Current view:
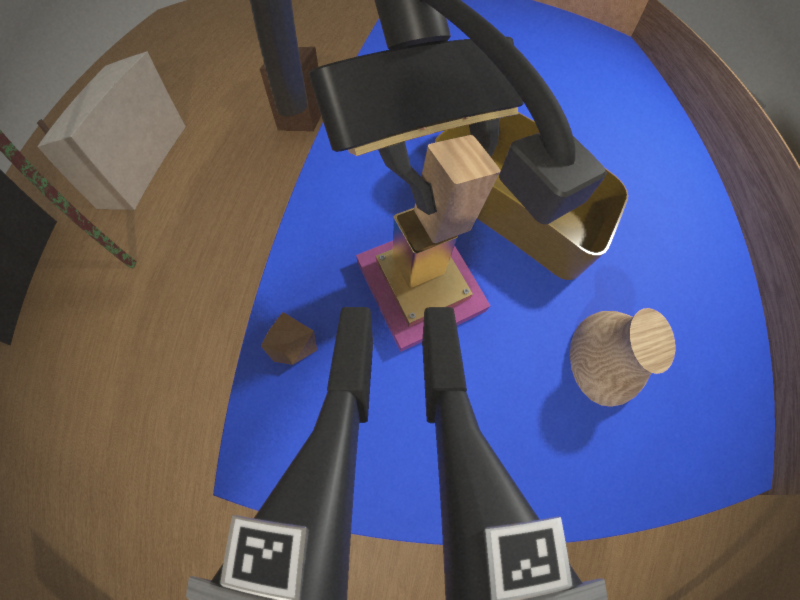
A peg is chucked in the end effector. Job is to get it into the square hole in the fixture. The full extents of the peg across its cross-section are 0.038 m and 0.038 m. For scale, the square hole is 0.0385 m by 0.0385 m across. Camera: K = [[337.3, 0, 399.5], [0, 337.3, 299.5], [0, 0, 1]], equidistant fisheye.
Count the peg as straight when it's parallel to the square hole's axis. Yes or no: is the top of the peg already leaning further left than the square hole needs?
no
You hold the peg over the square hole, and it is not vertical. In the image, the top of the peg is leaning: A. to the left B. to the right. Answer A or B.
B
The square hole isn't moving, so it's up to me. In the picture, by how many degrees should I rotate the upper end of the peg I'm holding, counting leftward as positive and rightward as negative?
3°
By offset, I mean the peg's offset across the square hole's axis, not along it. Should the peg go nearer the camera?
Yes
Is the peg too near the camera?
No
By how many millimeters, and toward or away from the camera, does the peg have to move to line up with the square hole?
9.4 mm toward the camera.
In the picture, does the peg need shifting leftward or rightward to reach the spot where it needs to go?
It needs shifting leftward.
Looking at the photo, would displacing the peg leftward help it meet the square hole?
Yes
